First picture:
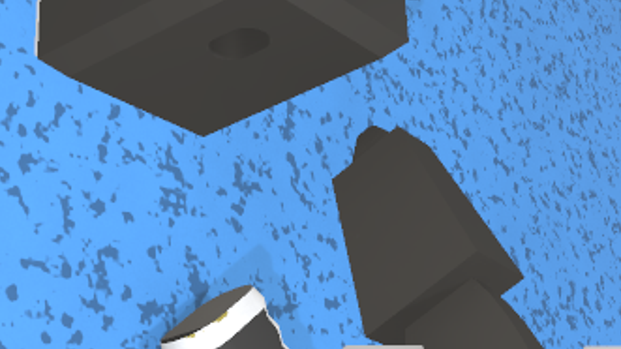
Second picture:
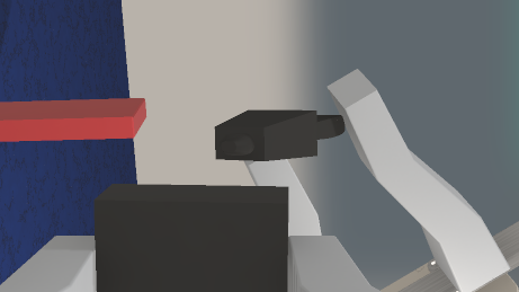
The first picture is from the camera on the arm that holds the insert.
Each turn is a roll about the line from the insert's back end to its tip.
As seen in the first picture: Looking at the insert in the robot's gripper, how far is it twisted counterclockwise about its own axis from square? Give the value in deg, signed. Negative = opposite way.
+32
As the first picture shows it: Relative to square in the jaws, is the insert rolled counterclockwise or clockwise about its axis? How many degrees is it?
Counterclockwise, 32°
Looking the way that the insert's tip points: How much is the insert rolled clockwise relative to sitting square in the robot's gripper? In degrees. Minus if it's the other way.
-32
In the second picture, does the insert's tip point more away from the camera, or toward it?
Toward
